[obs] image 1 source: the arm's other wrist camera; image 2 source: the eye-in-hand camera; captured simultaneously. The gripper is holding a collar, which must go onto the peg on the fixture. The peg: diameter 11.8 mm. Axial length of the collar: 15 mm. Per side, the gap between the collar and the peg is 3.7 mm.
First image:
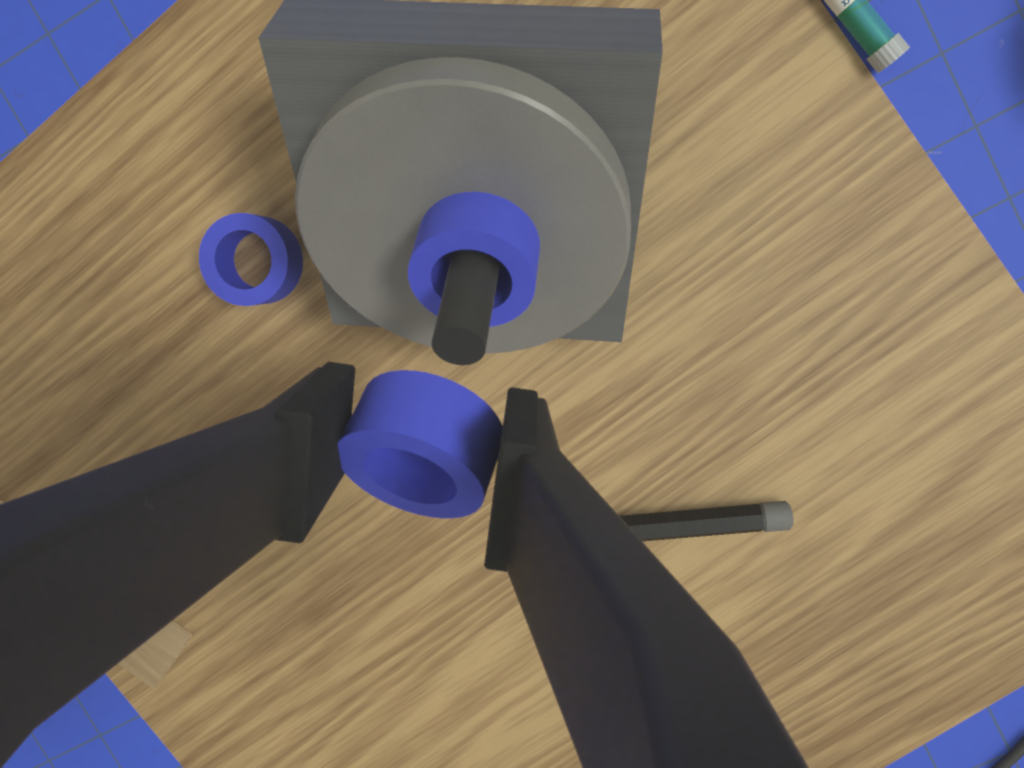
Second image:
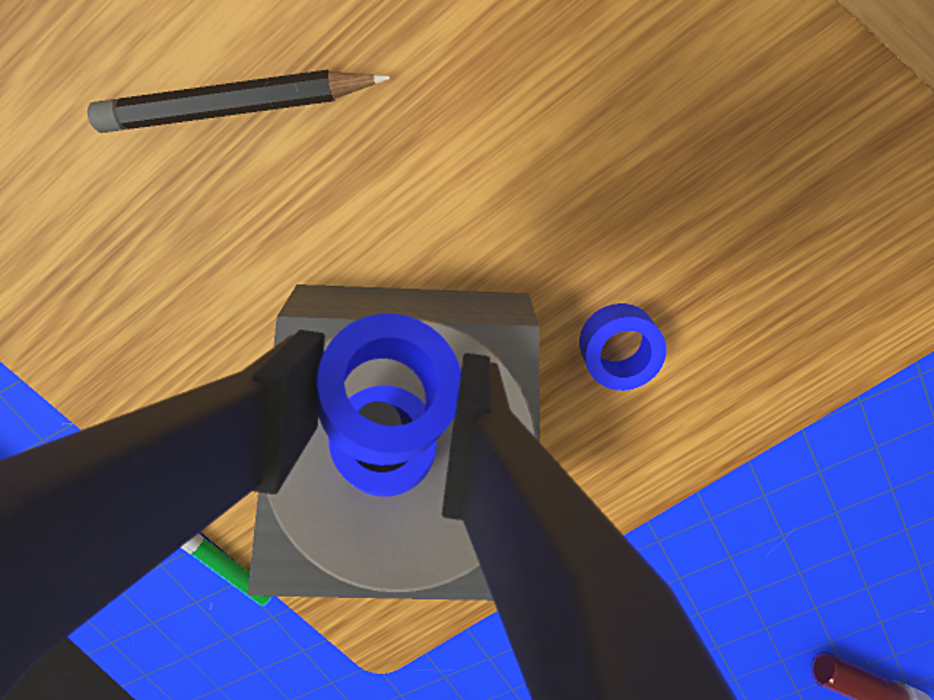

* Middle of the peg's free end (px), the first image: (458, 346)
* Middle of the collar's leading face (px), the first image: (433, 417)
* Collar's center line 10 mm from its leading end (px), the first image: (417, 457)
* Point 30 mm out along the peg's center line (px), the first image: (435, 460)
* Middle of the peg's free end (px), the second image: (377, 424)
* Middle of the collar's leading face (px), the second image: (383, 399)
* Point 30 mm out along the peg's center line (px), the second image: (366, 398)
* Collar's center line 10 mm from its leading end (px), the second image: (389, 386)
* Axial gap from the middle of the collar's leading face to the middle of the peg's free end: 17.8 mm
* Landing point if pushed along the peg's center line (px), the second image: (388, 414)
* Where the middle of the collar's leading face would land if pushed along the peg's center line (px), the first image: (447, 354)
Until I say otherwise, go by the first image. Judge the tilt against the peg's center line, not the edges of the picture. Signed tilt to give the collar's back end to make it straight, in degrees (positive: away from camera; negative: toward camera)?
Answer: -5°
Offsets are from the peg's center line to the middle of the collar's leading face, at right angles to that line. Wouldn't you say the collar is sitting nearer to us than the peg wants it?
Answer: No
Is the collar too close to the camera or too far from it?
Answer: Too far
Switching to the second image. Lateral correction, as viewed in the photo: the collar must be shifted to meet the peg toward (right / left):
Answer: Left
